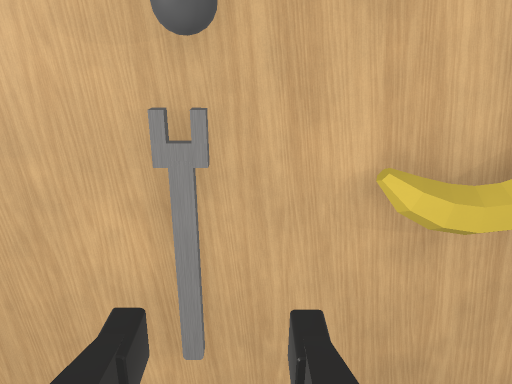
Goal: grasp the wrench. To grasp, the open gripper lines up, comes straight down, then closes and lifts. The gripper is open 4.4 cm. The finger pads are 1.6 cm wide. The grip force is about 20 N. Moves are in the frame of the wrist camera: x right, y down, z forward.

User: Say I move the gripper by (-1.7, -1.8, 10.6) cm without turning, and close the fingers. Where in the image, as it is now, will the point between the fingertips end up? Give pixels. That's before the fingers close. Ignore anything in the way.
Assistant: (207, 237)

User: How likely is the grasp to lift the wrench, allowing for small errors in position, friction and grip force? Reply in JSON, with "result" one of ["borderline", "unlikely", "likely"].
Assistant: {"result": "borderline"}
